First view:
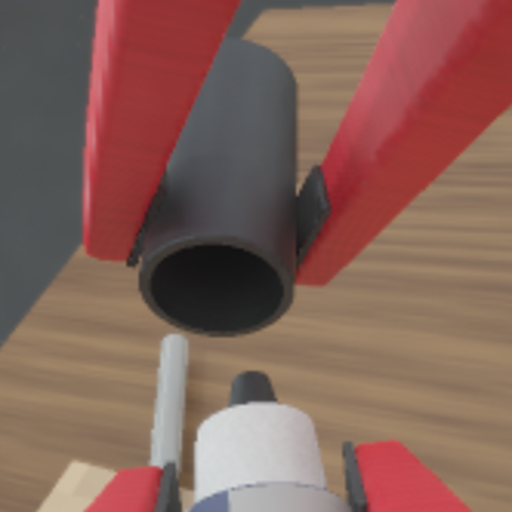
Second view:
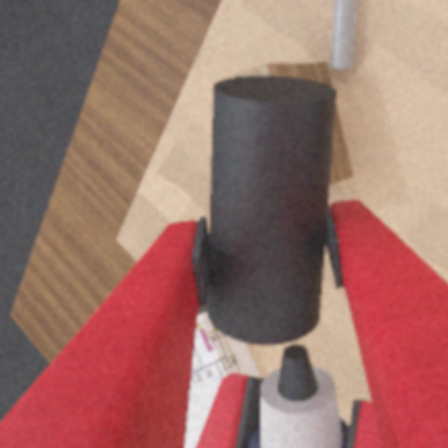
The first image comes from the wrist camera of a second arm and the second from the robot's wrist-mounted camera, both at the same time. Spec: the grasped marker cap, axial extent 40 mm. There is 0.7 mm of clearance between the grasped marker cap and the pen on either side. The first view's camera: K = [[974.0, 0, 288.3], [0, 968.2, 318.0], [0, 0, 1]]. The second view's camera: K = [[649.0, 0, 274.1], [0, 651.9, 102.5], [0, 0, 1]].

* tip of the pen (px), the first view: [250, 381]
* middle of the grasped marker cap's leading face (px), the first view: [216, 290]
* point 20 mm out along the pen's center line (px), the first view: [240, 260]
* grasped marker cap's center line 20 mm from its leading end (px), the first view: [225, 183]
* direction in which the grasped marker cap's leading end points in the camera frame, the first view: [-0.02, 0.77, -0.64]
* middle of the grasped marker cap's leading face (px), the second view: [263, 312]
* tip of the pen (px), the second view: [295, 351]
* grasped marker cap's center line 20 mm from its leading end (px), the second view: [269, 205]
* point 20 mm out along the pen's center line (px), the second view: [287, 252]
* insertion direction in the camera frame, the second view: [0.07, 0.97, 0.24]
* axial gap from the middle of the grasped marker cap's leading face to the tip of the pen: 11 mm
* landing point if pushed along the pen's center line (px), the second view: [268, 366]
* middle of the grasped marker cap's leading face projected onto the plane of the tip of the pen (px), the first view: [221, 359]
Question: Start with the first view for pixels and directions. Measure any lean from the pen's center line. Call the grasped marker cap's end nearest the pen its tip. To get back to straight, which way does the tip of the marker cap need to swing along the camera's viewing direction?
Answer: Away from the camera
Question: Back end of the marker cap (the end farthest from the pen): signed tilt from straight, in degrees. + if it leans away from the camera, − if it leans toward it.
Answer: 2°
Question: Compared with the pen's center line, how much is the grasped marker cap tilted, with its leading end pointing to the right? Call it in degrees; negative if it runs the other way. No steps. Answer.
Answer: -7
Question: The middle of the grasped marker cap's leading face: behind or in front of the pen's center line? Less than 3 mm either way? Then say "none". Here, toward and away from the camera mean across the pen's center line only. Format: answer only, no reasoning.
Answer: in front
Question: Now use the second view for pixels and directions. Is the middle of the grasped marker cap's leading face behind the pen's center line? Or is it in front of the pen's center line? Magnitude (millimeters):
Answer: 4 mm in front
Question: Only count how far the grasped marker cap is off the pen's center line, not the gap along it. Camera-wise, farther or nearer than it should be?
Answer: Nearer
